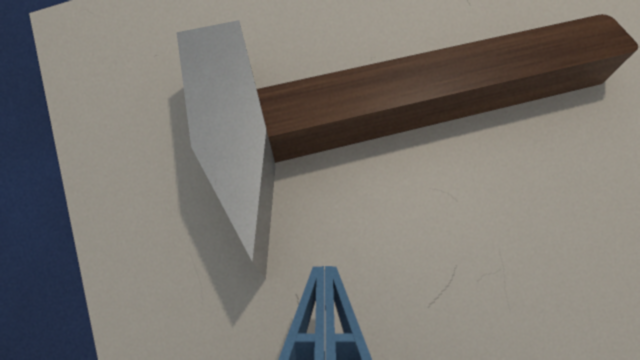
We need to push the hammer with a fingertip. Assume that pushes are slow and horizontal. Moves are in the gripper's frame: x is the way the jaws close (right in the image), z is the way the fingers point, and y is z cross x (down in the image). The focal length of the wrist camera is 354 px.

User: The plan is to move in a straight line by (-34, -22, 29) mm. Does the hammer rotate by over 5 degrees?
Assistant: Yes

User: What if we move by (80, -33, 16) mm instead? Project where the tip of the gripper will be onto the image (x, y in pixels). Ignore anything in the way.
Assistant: (603, 146)
